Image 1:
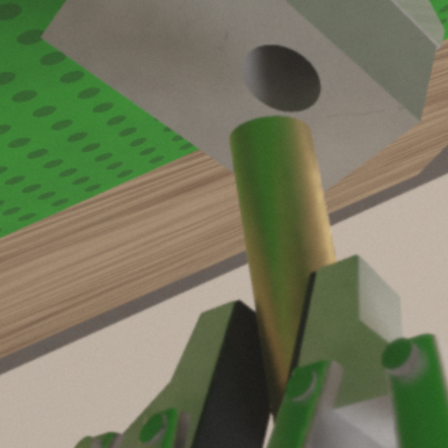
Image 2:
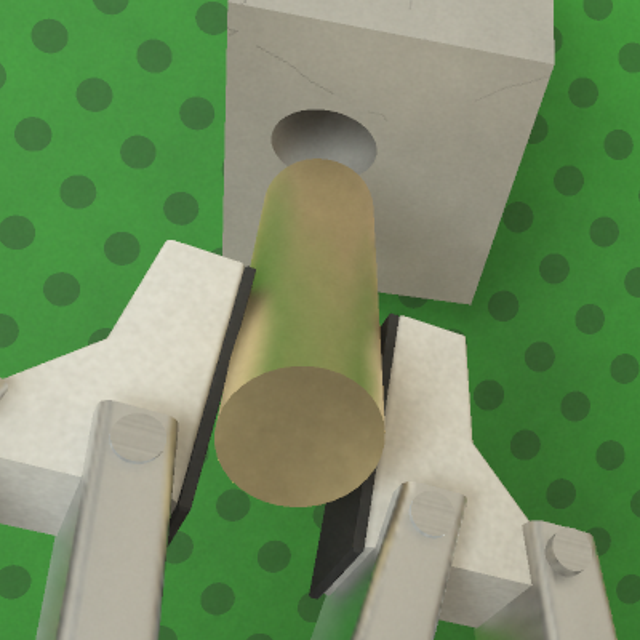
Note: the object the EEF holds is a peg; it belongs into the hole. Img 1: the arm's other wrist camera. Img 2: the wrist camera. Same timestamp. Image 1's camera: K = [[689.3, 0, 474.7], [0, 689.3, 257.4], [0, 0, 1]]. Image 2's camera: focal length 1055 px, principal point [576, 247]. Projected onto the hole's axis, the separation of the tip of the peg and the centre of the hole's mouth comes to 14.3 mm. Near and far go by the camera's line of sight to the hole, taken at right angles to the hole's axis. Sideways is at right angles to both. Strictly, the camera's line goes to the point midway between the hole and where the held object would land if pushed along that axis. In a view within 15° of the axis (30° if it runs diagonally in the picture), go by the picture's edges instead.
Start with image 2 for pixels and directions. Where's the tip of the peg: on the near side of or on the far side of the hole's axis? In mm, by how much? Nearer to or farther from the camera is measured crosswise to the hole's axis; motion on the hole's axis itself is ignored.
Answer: 2.9 mm to the near side

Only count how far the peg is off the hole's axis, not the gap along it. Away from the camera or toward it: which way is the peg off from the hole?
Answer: toward

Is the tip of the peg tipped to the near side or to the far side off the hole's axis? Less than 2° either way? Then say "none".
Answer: far side

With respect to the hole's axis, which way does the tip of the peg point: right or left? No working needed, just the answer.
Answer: left

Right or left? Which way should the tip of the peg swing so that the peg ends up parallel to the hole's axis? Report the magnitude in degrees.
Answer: 2° right
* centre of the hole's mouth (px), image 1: [281, 79]
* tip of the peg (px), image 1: [271, 137]
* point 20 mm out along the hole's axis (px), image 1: [251, 145]
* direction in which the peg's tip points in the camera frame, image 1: [-0.24, -0.93, 0.29]
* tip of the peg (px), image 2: [319, 209]
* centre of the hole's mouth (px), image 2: [324, 146]
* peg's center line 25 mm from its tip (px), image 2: [313, 285]
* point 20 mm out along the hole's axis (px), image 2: [306, 253]
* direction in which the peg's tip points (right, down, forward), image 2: [-0.19, -0.39, 0.90]
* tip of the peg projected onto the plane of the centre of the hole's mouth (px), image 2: [331, 134]
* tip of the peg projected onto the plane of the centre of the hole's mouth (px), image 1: [291, 91]

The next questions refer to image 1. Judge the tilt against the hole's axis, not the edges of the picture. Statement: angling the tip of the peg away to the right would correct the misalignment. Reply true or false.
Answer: true

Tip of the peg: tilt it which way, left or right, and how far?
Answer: 28° to the right
